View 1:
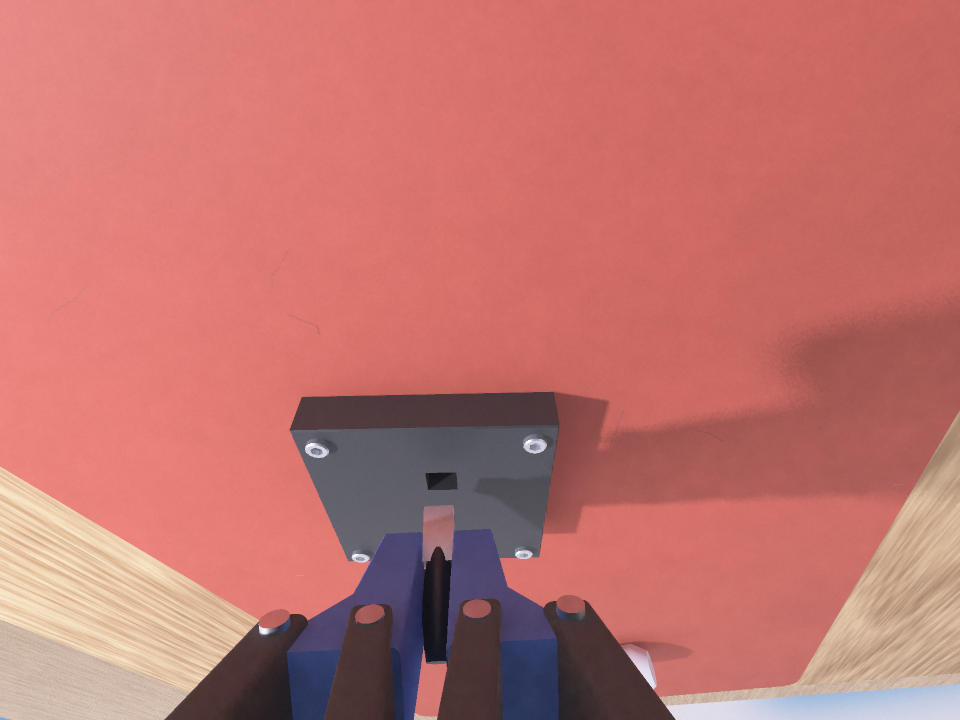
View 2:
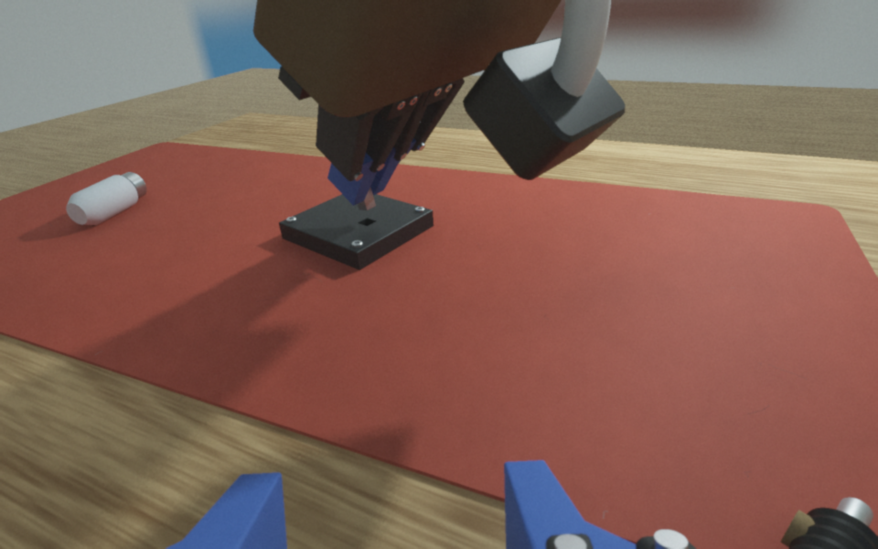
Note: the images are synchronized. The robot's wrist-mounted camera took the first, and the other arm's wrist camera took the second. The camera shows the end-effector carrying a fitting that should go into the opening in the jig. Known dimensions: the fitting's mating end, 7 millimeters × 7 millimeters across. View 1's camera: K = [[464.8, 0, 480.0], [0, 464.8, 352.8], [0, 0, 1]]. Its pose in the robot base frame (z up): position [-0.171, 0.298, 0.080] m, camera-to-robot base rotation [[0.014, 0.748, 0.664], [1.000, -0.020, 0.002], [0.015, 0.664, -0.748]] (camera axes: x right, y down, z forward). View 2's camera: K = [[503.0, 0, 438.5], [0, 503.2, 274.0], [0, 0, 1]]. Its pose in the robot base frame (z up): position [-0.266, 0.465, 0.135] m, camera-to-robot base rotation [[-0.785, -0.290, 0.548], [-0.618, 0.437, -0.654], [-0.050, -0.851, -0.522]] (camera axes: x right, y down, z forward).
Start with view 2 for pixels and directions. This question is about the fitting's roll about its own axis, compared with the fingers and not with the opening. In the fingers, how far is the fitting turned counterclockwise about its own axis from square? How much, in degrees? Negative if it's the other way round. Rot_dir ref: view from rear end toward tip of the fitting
0
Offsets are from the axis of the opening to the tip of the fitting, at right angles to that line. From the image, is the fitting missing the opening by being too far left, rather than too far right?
No
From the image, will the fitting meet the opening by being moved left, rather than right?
Yes
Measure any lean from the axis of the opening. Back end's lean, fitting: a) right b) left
b
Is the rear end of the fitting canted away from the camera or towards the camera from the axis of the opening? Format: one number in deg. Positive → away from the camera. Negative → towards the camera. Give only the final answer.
7
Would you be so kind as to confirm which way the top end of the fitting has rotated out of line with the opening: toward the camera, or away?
Away
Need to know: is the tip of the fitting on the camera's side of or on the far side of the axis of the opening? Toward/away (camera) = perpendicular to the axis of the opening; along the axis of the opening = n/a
Camera's side
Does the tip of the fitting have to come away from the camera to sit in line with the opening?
Yes
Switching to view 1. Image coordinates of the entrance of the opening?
x=441, y=481
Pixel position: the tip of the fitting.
x=439, y=510
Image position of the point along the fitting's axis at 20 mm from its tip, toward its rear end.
x=438, y=601
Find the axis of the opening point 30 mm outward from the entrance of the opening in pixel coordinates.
x=435, y=603
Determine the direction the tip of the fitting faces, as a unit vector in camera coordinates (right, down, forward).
[-0.04, -0.79, 0.61]
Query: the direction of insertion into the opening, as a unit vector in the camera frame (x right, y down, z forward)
[-0.01, -0.66, 0.75]
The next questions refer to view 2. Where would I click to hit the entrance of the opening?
x=367, y=222
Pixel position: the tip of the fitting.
x=367, y=208
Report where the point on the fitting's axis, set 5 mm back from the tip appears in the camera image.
x=365, y=199
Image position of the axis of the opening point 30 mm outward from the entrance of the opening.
x=360, y=172
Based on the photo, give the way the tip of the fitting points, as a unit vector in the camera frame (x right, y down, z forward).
[0.21, 0.88, 0.43]
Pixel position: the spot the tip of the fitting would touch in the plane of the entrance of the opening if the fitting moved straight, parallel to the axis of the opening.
x=369, y=222
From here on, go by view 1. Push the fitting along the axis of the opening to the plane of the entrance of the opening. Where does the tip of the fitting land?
x=441, y=477
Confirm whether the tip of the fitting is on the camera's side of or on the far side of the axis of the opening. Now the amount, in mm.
2 mm to the camera's side
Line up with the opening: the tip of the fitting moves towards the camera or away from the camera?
Away
